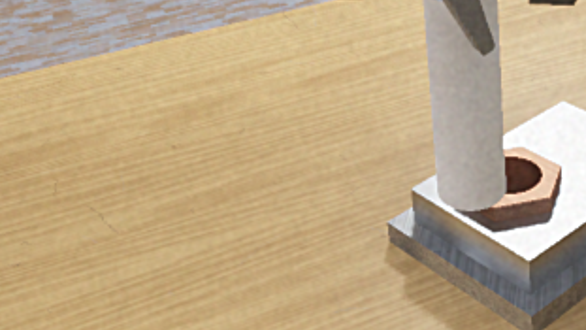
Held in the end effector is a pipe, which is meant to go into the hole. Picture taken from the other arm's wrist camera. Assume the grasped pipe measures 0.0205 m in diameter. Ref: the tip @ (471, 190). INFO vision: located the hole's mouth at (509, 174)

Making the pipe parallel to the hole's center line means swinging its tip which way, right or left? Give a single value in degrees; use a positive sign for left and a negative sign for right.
0

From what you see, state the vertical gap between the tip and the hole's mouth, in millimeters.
6.2 mm

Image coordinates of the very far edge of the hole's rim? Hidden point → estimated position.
(507, 156)

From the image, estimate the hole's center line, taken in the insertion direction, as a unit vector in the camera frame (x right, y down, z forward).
[0.06, 0.92, 0.39]

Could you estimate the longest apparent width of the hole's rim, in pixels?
66 px

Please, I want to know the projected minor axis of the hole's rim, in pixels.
38 px

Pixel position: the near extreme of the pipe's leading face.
(472, 210)

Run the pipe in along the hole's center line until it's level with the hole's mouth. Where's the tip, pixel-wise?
(472, 207)

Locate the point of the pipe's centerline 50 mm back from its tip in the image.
(462, 40)

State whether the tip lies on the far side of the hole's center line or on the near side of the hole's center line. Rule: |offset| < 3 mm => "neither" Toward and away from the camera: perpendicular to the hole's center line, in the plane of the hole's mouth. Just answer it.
Near side

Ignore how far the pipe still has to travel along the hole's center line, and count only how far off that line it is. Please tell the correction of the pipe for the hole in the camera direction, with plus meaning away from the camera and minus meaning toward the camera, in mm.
+16.3 mm

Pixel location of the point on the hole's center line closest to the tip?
(508, 158)

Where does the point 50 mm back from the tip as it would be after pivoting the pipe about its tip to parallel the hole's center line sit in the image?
(462, 40)
